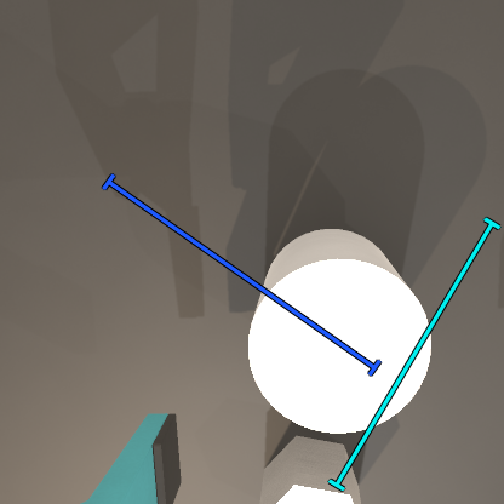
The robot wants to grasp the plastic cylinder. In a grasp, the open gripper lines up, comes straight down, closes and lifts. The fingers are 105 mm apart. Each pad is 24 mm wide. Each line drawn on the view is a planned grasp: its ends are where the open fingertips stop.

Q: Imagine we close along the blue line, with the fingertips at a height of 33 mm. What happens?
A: A finger hits the plastic cylinder on the way in.
